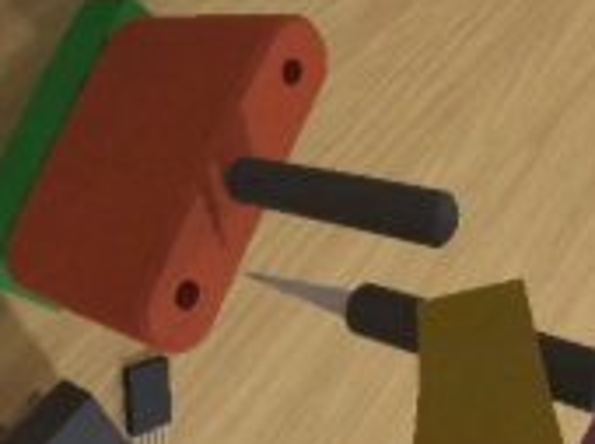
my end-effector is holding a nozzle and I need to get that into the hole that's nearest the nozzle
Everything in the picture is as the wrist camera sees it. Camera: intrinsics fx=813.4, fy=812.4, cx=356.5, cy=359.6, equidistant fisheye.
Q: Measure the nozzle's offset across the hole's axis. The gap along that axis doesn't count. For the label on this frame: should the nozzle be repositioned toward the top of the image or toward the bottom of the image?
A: Bottom
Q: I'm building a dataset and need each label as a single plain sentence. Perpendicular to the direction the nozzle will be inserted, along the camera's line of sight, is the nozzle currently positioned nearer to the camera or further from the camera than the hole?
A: It is positioned further from the camera.
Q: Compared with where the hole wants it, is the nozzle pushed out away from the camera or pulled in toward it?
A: Pushed out
